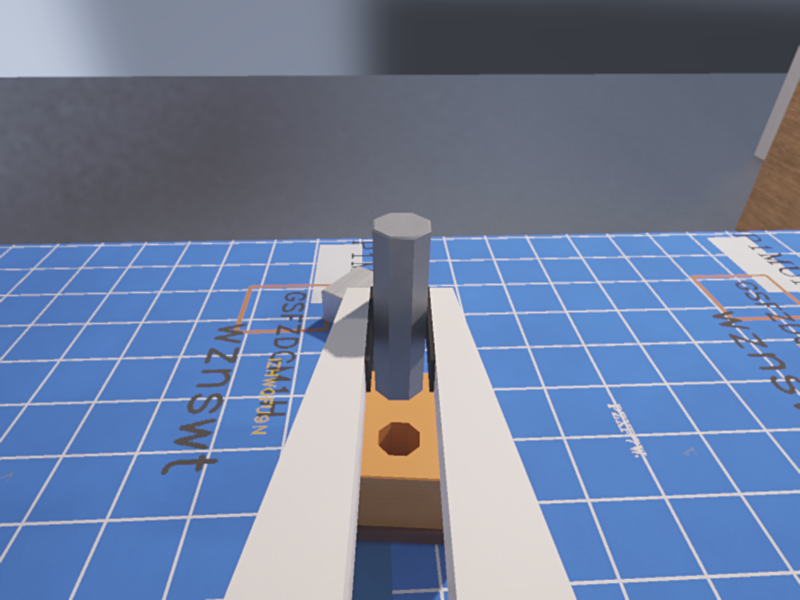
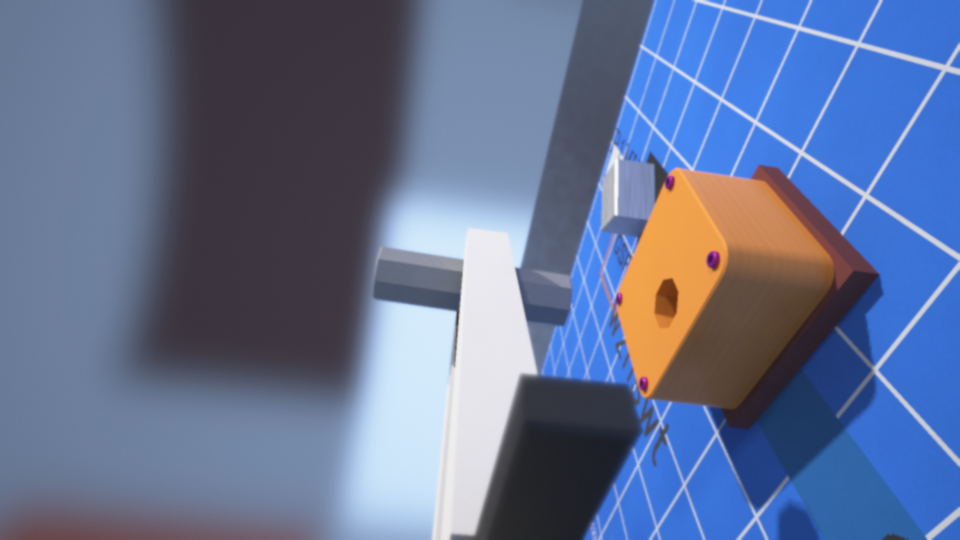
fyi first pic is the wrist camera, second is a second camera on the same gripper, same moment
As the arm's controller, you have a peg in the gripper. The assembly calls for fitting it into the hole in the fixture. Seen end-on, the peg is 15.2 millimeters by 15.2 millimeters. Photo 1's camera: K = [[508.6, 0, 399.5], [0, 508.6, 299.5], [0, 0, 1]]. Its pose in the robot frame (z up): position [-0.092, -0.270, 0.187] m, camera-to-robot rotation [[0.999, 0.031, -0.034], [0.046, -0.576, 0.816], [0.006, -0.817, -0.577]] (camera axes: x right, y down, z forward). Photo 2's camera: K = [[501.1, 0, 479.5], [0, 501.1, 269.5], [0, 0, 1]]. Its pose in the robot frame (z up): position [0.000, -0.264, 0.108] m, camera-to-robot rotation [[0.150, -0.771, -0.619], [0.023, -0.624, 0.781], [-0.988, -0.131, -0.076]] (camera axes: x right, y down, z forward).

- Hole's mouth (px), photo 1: (398, 438)
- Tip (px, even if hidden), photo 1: (398, 384)
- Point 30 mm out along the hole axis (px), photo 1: (399, 379)
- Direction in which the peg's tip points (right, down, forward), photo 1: [-0.01, 0.83, 0.56]
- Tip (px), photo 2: (565, 301)
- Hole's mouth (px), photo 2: (665, 303)
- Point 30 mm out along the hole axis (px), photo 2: (573, 291)
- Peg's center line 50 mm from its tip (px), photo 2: (400, 276)
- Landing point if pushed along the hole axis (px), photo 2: (670, 315)
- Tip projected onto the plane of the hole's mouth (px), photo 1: (398, 450)
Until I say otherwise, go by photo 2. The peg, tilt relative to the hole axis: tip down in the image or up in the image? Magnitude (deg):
Down, 1.2°
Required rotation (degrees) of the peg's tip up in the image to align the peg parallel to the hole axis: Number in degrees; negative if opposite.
1.2
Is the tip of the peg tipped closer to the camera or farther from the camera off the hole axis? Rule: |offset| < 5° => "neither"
neither
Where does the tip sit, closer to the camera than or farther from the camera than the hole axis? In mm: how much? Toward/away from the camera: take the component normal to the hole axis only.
Closer, 4 mm
